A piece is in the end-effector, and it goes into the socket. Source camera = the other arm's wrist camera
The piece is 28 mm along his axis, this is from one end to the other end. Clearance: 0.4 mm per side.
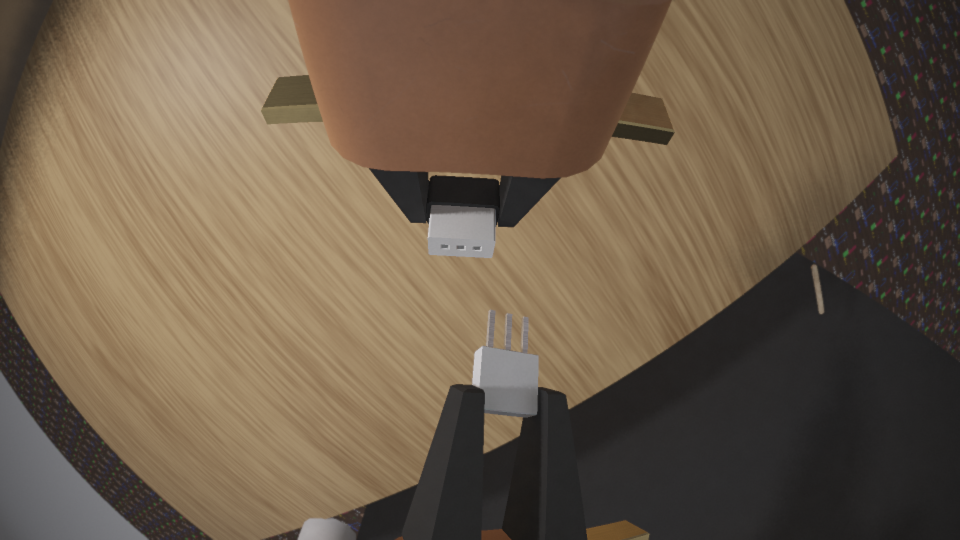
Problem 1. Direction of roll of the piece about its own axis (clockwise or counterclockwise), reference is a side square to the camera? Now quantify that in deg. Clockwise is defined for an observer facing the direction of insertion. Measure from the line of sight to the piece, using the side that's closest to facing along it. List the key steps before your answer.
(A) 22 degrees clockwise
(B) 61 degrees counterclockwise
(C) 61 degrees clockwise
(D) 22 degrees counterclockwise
Across its tip, its midline runs from (489, 310) to (527, 318)
Square to the camera, that would run from (488, 313) to (529, 315)
So it's rolled about 22° clockwise
Answer: A
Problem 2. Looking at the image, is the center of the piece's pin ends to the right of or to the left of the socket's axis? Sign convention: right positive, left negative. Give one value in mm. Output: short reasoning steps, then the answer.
Tip at (508, 314), socket at (461, 247)
Gap along the axis ≈ 23.9 mm
Pushed straight in, it lands at (507, 242)
Its miss has a component of 46.2 px right
Scale that way ≈ 3.2 px/mm
Offset = 46.2 / 3.2 = 14.4 mm
Answer: 14.4
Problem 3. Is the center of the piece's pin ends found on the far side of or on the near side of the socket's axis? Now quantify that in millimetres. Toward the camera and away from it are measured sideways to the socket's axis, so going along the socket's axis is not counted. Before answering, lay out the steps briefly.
Tip at (508, 314), socket at (461, 247)
Gap along the axis ≈ 23.9 mm
Pushed straight in, it lands at (507, 242)
Its miss has a component of 5.9 px to the near side
Scale that way ≈ 1.68 px/mm
Offset = 5.9 / 1.68 = 3.5 mm
Answer: near side, 3.5 mm
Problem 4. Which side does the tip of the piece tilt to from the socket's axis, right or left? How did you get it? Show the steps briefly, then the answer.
Tip at (508, 314)
20 mm back along its center line: (505, 383)
If it were straight, that would be at (509, 384)
The difference has a component of 4.6 px left
At about 3.78 px/mm, that's 4.6 / 3.78 = 1.2 mm
Its tail end leans asin(1.2 / 20) = 3° that way, so its tip points right
Answer: right
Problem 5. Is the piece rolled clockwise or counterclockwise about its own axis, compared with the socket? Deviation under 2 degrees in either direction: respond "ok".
clockwise
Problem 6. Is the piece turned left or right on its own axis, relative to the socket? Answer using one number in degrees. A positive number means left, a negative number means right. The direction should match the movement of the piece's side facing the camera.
-15
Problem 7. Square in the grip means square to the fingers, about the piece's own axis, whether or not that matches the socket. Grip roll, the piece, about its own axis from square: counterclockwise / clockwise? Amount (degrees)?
0 degrees
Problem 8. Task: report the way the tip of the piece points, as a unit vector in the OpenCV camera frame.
[0.07, -0.87, 0.50]
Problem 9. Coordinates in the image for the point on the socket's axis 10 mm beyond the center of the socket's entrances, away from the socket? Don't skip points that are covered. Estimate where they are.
(459, 276)
